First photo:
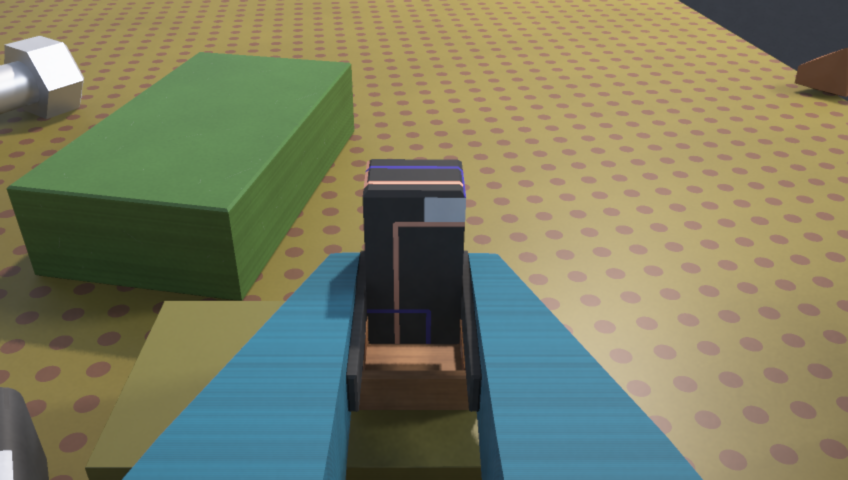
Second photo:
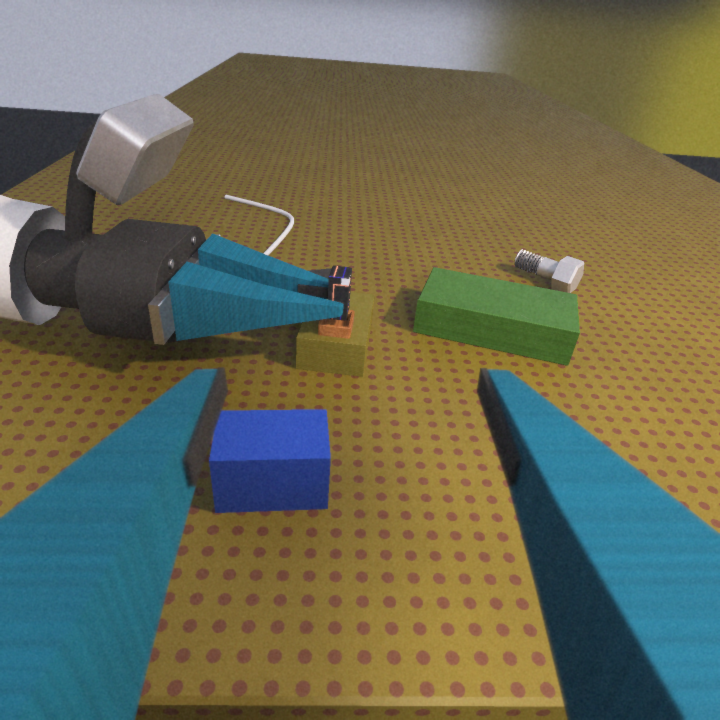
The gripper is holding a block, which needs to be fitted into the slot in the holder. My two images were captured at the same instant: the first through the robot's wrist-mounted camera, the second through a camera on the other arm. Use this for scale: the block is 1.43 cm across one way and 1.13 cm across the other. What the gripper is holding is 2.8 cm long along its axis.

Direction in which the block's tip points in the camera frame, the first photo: [-0.01, 0.85, 0.53]
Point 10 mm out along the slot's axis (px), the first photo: (413,288)
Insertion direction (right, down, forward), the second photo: [-0.07, 0.82, 0.56]
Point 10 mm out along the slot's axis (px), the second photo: (337,302)
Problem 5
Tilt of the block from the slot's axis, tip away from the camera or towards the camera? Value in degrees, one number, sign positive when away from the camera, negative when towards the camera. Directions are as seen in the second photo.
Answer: 0
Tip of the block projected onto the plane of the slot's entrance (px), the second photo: (338,317)
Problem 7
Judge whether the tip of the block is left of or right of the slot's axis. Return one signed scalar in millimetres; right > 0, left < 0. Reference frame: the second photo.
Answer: 1
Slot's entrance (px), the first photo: (413,337)
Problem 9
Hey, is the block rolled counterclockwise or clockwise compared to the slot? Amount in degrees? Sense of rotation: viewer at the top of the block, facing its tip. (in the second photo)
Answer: 0 deg
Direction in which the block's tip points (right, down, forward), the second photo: [-0.07, 0.82, 0.56]
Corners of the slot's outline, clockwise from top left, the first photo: (367,312), (460,313), (464,364), (362,364)
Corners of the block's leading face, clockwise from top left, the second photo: (331,308), (347,310), (345,320), (328,318)
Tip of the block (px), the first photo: (414,325)
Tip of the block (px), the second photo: (338,314)
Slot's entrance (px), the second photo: (336,317)
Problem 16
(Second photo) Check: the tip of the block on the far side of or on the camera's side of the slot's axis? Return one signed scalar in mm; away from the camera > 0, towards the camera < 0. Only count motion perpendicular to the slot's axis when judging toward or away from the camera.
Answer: 0
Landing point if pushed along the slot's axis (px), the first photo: (414,334)
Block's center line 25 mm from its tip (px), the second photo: (340,275)
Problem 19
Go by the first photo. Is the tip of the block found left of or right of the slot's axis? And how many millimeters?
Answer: 0 mm
